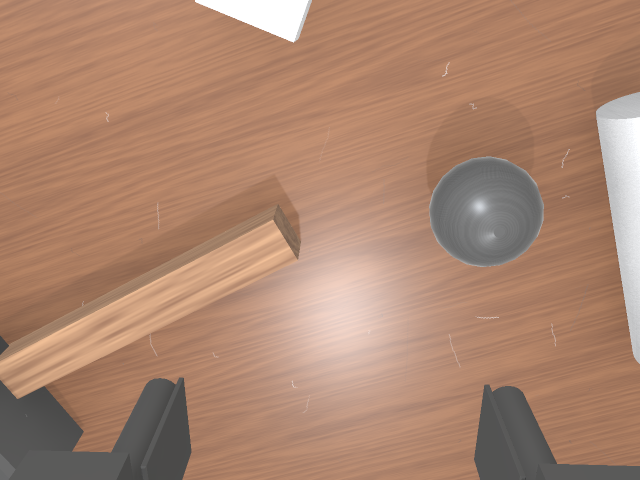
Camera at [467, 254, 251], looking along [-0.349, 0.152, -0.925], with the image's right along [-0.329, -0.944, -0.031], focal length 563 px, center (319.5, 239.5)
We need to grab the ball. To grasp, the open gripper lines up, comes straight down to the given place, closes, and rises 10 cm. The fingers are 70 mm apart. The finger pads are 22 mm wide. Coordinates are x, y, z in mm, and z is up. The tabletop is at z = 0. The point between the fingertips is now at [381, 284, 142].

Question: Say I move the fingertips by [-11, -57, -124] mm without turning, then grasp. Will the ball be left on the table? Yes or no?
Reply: No

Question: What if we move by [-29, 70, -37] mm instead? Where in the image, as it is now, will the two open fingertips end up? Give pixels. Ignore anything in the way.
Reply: [64, 458] and [269, 463]

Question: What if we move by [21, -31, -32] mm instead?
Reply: [289, 249] and [547, 253]
